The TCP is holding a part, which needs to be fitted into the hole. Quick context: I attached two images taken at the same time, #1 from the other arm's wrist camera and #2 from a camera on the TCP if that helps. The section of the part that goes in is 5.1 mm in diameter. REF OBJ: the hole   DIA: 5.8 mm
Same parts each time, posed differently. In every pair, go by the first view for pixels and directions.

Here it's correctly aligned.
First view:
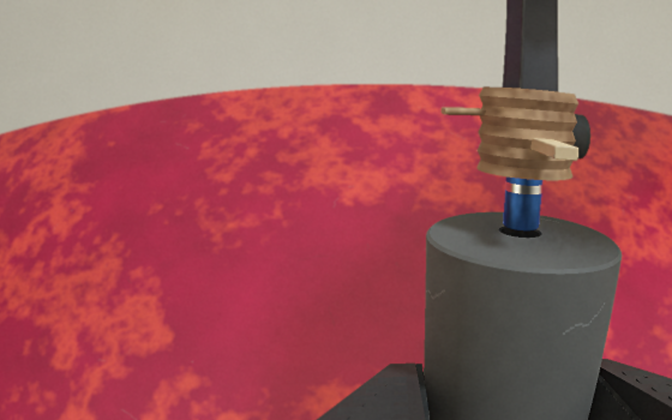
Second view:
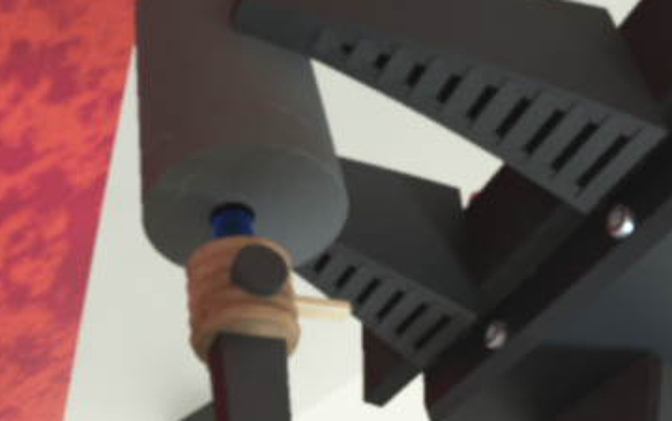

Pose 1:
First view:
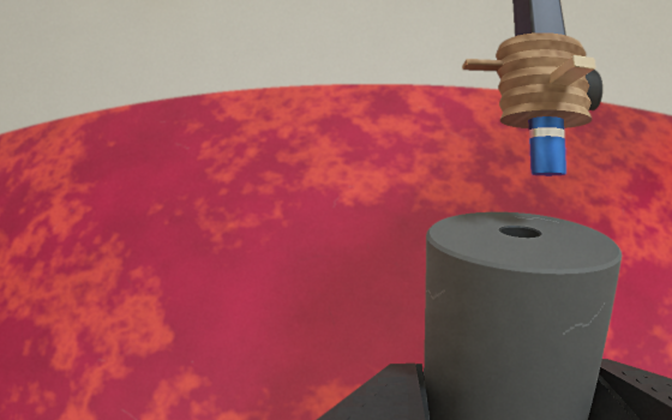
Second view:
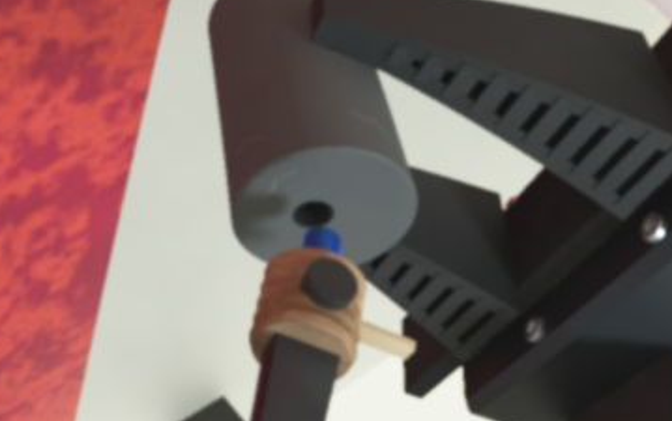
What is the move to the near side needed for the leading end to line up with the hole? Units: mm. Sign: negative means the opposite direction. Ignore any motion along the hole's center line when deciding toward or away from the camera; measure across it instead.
2.7
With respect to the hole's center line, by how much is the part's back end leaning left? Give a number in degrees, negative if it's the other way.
6
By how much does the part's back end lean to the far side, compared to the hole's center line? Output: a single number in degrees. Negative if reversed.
15
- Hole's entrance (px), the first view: [520, 231]
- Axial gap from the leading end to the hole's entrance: 8.2 mm

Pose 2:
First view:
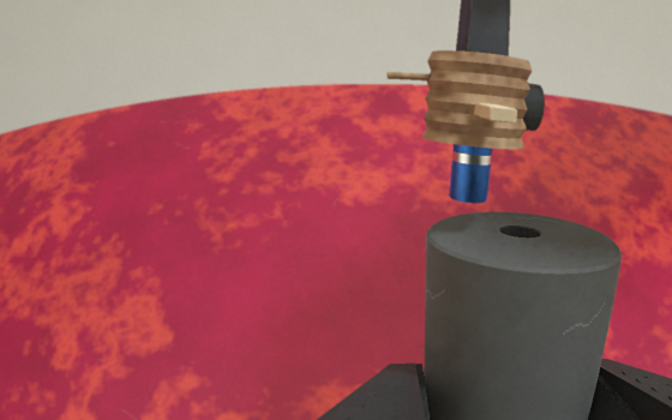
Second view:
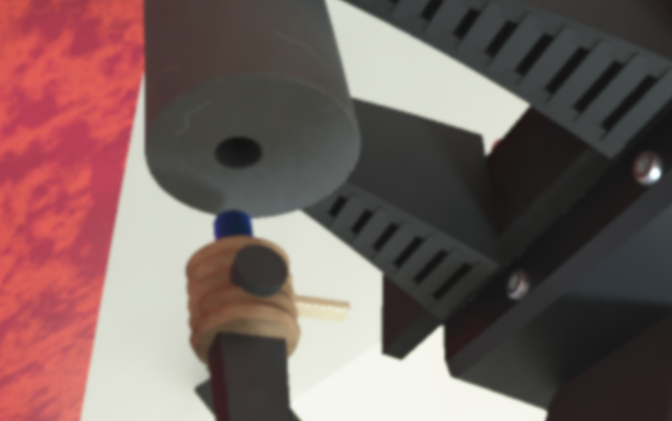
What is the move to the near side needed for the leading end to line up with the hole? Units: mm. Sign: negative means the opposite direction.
-3.1
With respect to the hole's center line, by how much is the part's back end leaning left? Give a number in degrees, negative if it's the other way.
-3
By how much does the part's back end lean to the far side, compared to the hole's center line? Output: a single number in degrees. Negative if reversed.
0
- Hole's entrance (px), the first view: [520, 231]
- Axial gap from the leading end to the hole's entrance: 4.9 mm

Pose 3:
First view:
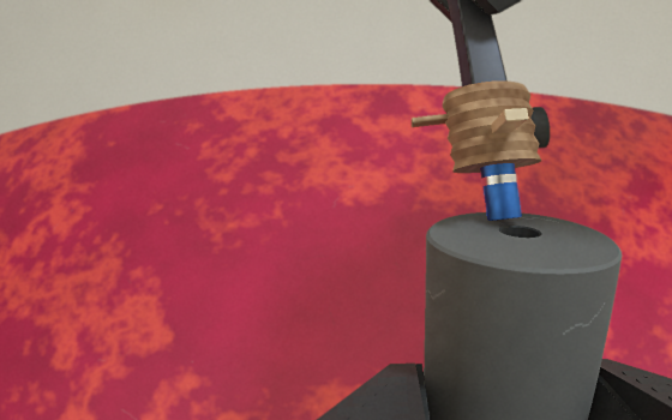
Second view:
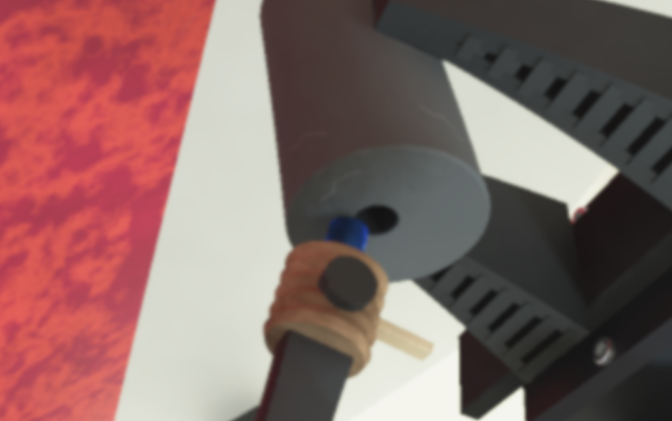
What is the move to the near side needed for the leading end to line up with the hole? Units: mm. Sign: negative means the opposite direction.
2.7
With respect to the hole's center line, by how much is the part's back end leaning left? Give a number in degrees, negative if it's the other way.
12
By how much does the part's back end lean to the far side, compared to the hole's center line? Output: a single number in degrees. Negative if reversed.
15
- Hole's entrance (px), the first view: [520, 231]
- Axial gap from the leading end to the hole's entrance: 0.9 mm

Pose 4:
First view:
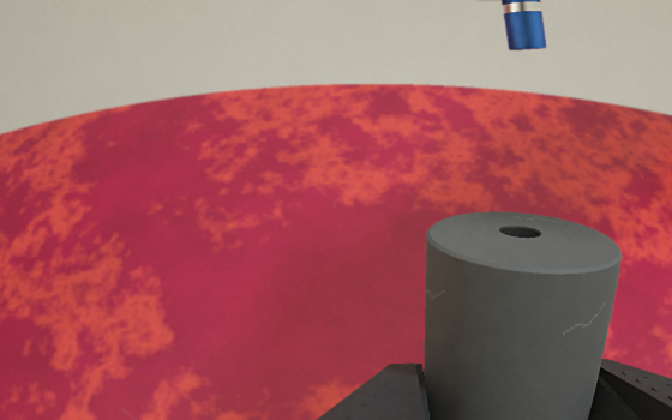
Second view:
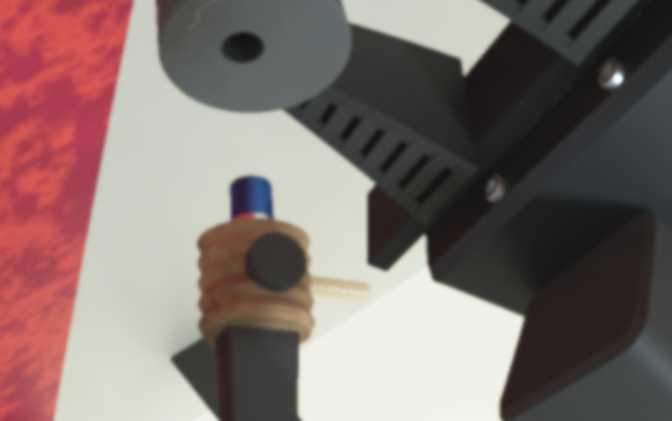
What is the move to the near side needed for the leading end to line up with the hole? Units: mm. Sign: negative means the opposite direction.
1.4
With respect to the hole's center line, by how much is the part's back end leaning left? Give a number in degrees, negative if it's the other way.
8
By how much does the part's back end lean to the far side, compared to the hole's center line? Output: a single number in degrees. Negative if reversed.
-3
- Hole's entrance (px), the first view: [520, 231]
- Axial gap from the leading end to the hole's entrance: 25.8 mm

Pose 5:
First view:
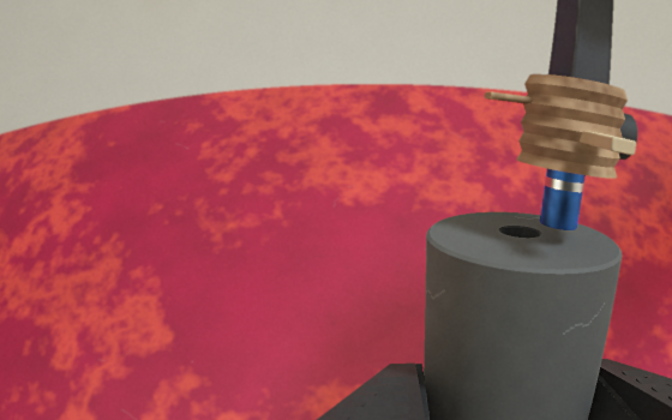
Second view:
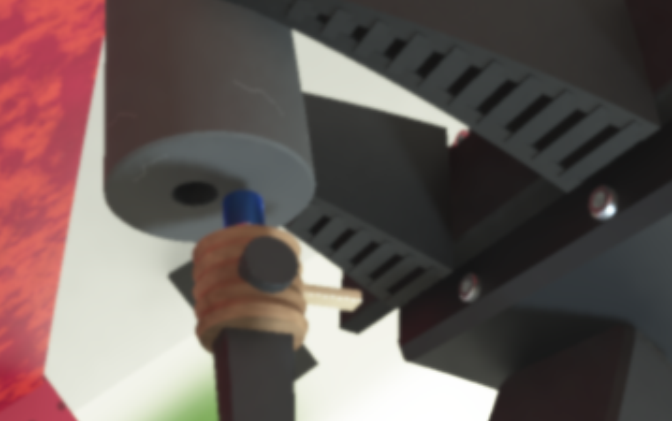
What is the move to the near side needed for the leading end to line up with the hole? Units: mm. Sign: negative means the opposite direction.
-3.5
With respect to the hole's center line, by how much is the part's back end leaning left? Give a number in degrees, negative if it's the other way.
-3
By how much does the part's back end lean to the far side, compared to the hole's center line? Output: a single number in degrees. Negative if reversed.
2
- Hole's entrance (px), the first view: [520, 231]
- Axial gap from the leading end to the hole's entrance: 2.4 mm
